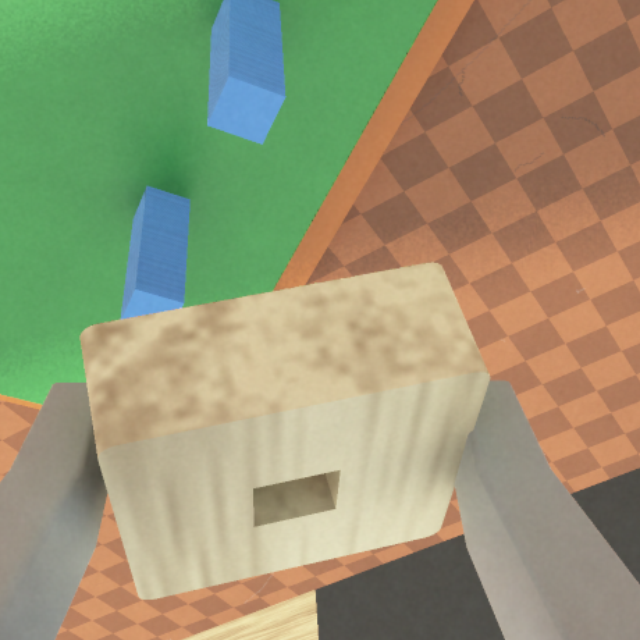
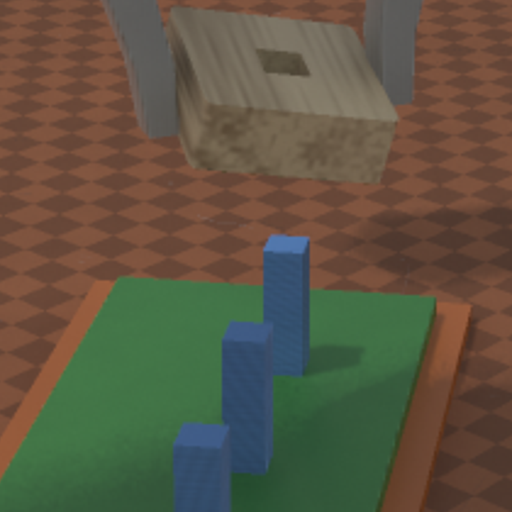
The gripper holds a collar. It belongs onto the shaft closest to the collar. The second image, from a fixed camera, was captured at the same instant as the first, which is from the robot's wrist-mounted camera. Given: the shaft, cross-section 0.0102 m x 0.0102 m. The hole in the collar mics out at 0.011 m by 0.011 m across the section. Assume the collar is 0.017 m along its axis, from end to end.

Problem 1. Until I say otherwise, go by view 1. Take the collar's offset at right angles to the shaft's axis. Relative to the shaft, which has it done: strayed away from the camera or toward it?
away

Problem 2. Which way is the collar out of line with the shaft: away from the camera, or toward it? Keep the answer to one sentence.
It is out of line away from the camera.

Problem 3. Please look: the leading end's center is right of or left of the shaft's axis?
Right

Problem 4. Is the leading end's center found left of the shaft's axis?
No

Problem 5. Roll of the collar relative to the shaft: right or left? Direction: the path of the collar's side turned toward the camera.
Left

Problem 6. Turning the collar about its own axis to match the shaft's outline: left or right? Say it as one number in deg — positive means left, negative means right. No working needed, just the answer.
-24

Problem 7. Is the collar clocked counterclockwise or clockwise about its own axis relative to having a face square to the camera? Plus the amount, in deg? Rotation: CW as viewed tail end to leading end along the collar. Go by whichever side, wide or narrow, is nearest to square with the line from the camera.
Clockwise, 8°

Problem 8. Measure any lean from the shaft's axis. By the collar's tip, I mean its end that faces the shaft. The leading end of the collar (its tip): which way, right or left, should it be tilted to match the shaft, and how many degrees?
Right, 12°

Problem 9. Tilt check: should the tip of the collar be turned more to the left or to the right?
right

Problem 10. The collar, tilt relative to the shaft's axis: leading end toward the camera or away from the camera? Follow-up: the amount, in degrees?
Toward, 10°

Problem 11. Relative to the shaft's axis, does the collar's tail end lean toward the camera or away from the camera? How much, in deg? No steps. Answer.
Away, 10°

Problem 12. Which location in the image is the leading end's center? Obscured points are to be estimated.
(266, 391)

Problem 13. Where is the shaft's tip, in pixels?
(246, 111)

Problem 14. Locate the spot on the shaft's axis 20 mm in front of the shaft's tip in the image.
(246, 180)

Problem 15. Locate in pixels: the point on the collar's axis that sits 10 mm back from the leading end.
(283, 454)

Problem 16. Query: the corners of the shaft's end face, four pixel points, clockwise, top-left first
(228, 76), (285, 96), (262, 144), (207, 125)

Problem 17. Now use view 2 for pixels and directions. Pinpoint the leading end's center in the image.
(265, 125)

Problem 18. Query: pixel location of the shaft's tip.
(247, 331)

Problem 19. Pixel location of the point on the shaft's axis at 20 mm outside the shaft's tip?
(247, 254)

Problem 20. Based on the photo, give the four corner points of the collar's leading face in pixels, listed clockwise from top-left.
(153, 67), (334, 86), (382, 185), (189, 169)

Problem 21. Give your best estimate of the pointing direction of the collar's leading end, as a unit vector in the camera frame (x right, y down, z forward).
[-0.28, 0.89, 0.37]

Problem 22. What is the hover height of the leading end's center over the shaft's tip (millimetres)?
55.6 mm

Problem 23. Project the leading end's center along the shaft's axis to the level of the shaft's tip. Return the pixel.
(265, 348)

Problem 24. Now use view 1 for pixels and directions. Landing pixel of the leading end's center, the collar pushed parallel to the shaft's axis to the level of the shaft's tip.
(260, 157)

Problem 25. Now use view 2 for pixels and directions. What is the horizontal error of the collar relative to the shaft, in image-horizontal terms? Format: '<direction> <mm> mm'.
right 4.3 mm

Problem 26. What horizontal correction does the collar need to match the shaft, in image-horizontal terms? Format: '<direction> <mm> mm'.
left 4.3 mm
